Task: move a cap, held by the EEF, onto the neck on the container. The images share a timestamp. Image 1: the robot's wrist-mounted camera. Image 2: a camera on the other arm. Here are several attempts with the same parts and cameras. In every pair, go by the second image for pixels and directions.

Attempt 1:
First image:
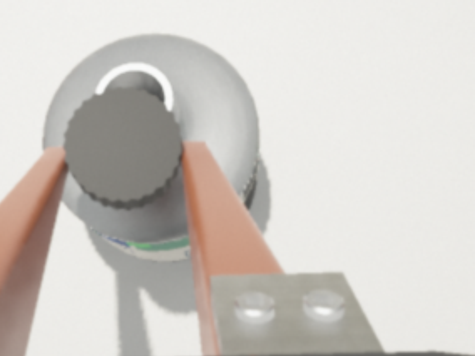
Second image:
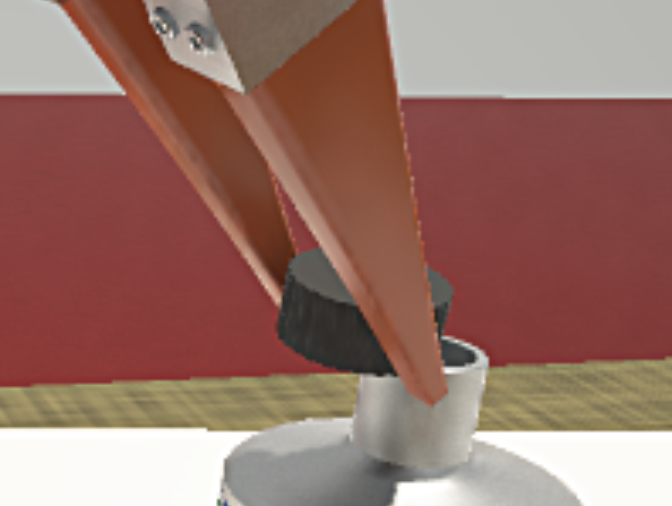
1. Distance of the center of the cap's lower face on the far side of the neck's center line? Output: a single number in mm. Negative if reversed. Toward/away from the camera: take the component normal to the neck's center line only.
-10.7
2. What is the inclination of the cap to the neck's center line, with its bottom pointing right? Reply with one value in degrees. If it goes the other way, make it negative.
-3
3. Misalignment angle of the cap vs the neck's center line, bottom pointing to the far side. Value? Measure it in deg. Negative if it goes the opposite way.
6
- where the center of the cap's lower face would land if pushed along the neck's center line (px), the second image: (352, 357)

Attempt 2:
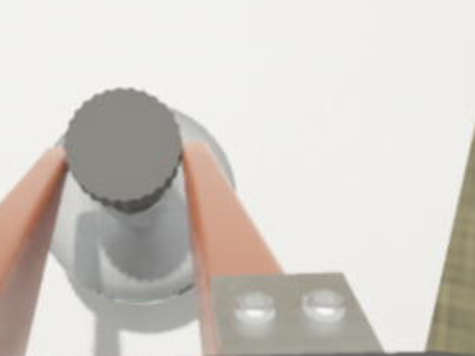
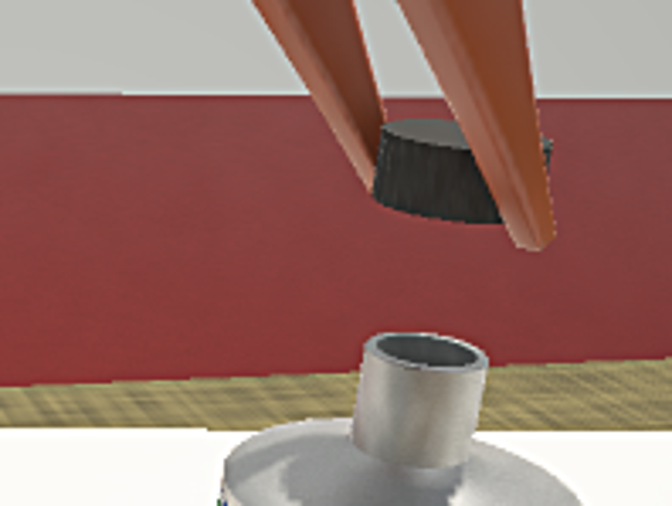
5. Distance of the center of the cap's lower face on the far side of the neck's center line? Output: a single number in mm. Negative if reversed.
0.0
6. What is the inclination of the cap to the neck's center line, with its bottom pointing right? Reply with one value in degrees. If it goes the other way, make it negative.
0
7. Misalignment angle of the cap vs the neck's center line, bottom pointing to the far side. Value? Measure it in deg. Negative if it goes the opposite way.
0
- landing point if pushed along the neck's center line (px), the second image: (426, 350)

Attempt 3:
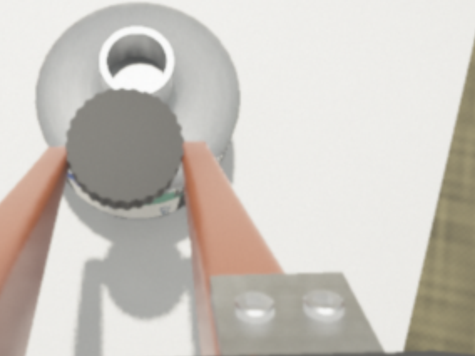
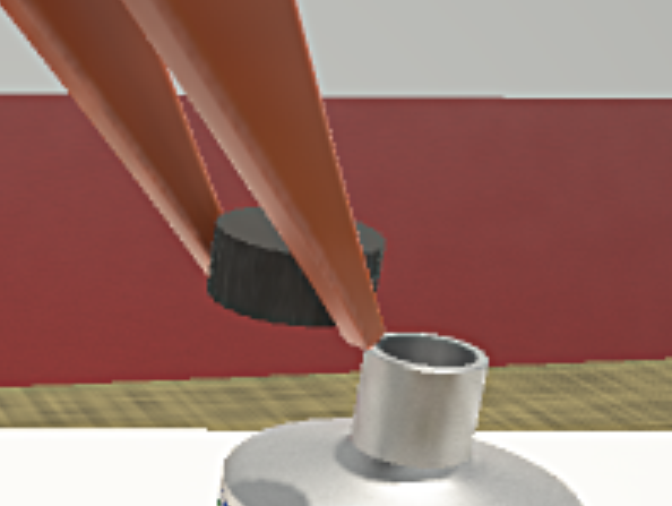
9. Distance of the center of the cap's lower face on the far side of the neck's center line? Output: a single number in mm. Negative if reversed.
-19.6
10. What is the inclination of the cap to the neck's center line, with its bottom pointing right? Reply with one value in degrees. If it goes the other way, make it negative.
-2
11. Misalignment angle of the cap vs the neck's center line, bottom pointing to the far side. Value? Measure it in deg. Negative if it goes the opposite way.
2
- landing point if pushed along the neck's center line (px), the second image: (279, 364)

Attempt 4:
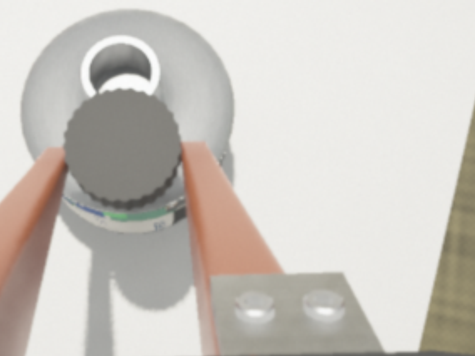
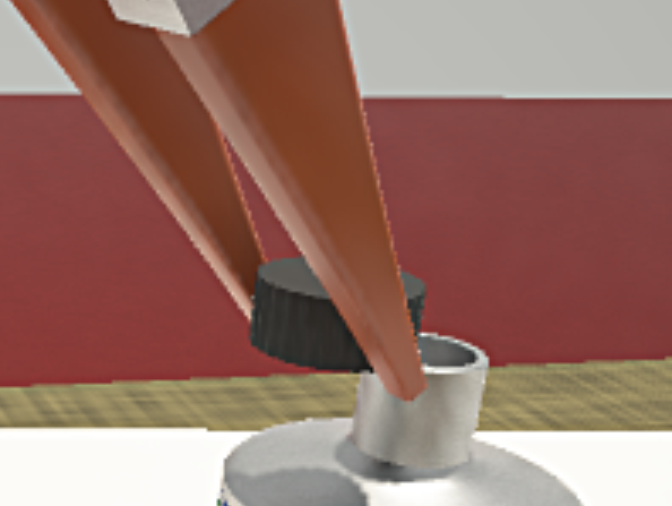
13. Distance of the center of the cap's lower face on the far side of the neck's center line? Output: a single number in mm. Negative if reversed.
-19.0
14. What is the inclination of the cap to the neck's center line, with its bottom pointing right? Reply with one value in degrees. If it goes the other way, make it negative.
1
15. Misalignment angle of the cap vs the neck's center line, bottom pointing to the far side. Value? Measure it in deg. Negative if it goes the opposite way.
-1
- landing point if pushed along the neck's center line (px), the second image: (327, 368)
